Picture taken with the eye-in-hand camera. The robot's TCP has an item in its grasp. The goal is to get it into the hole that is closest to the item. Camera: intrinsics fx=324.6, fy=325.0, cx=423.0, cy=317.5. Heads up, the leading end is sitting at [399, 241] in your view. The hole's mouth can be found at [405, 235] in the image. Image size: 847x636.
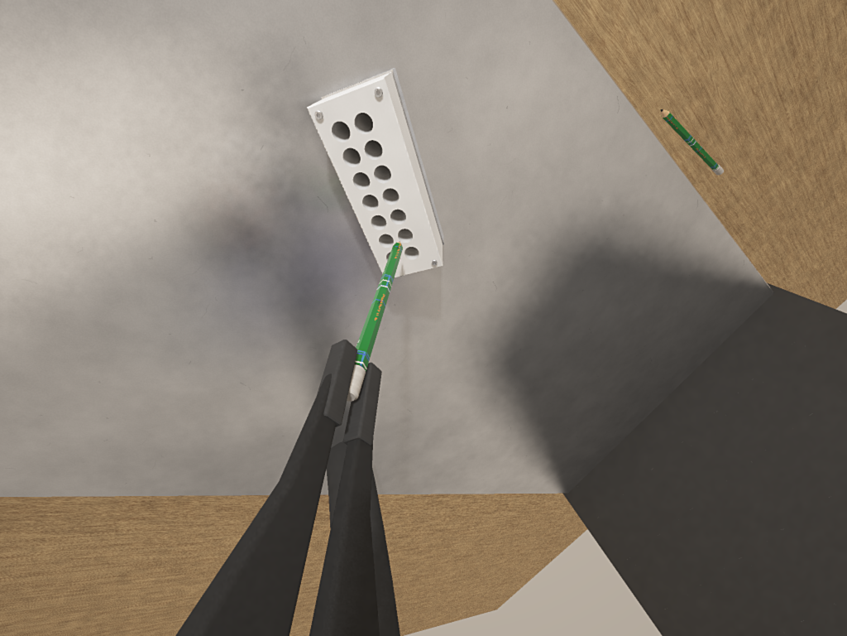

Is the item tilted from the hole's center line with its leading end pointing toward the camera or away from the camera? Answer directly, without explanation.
away
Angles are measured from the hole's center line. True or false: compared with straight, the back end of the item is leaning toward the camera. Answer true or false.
true
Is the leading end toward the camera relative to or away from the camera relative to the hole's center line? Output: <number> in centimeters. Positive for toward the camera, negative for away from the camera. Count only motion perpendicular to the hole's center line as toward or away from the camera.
0.12
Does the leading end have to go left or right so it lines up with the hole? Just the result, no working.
right
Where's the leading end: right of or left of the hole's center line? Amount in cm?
left, 0.32 cm
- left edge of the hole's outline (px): [397, 234]
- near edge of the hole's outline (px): [406, 228]
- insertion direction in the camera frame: [0.04, -0.65, 0.76]
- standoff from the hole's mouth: 1.30 cm
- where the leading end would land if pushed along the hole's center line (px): [401, 233]
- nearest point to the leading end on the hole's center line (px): [403, 244]
